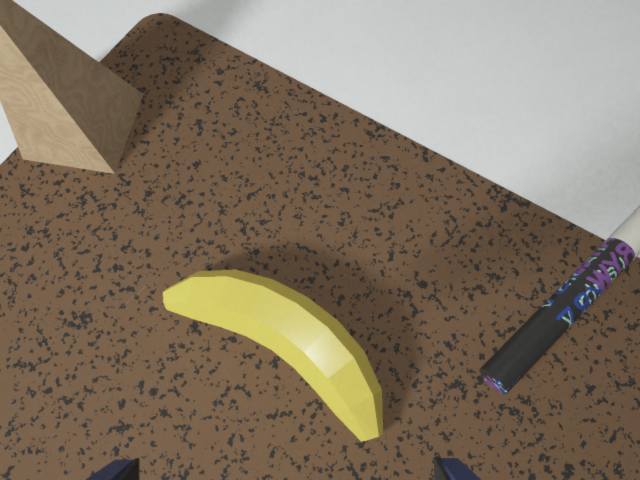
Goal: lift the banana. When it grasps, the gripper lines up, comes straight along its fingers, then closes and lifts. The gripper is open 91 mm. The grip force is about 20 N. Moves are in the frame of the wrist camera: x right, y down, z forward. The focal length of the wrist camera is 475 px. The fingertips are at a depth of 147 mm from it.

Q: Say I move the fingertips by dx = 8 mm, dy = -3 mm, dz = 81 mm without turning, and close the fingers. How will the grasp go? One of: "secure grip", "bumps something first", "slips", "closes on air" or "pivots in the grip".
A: secure grip

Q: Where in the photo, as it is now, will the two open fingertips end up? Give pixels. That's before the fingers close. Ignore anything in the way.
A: (220, 381) and (409, 380)

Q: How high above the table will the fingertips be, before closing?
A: 6 mm

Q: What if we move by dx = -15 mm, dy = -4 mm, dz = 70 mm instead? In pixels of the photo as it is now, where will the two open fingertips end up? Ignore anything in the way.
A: (165, 386) and (364, 386)

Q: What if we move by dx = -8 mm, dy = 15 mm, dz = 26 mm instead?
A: (144, 474) and (393, 473)

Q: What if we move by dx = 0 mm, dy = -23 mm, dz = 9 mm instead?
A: (150, 384) and (427, 383)

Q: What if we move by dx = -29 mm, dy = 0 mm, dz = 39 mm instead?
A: (103, 420) and (335, 419)

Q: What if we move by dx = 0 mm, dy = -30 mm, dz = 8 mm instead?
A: (149, 364) and (427, 363)

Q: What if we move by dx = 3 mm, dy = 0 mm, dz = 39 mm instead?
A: (186, 420) and (418, 419)
